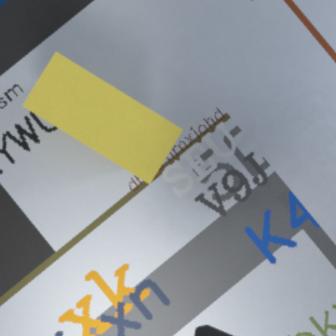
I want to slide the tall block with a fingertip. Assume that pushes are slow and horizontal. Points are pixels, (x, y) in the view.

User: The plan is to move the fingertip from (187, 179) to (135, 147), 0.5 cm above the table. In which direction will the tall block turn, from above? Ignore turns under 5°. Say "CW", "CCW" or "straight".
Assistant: straight
